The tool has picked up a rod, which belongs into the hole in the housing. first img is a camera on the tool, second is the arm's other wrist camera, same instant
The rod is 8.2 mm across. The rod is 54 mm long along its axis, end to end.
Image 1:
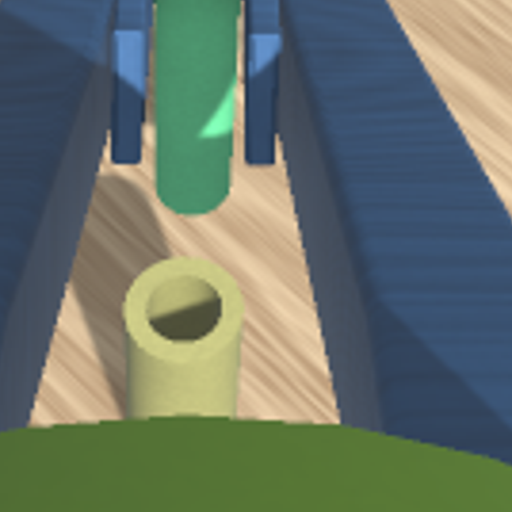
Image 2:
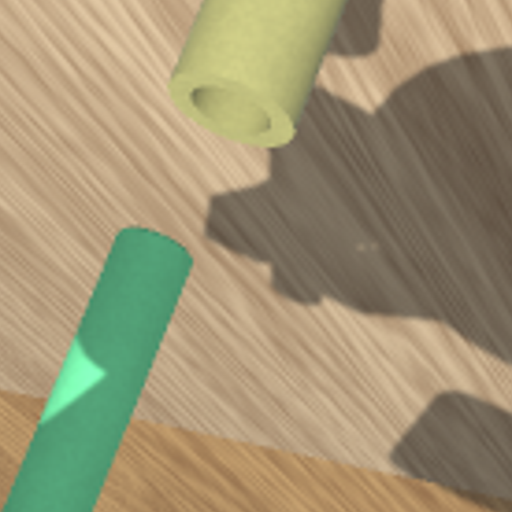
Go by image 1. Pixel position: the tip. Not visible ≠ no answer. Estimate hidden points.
(192, 185)

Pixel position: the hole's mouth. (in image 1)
(184, 308)

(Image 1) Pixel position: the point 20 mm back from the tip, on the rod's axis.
(195, 78)

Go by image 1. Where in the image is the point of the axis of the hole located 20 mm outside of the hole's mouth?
(186, 212)

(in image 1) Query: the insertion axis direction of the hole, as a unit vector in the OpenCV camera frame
[-0.11, 0.65, 0.75]

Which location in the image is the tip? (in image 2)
(156, 245)

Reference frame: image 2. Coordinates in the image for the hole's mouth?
(230, 110)

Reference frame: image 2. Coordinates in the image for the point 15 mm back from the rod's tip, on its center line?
(102, 378)

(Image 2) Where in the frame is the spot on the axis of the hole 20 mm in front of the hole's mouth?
(157, 290)

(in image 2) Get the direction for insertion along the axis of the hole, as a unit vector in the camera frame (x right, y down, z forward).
[0.35, -0.92, 0.19]

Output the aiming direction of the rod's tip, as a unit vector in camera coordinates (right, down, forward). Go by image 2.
[0.35, -0.92, 0.19]

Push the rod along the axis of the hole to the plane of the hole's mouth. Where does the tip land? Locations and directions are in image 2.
(202, 132)

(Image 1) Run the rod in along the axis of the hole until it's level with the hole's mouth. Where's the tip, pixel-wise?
(191, 248)

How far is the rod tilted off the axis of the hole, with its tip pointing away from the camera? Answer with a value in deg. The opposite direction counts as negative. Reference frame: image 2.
0

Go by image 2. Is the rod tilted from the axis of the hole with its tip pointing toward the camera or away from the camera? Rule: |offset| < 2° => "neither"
neither

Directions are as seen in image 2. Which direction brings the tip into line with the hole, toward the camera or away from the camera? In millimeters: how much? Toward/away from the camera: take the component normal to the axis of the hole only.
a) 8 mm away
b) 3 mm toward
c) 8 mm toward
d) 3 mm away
c

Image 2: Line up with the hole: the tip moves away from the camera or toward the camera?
toward

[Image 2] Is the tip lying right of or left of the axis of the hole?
left

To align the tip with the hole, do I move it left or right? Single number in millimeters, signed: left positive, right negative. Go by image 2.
-2
